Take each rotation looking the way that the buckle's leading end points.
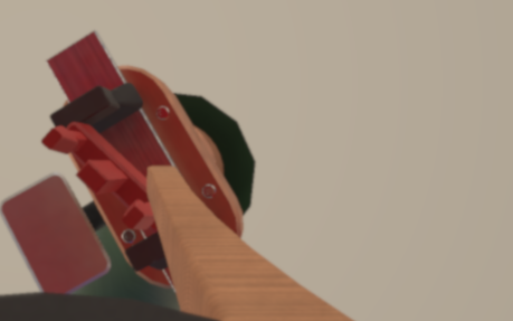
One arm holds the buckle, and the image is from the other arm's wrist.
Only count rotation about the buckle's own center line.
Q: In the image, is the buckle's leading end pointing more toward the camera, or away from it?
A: toward
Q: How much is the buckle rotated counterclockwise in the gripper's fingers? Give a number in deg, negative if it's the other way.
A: -17.2
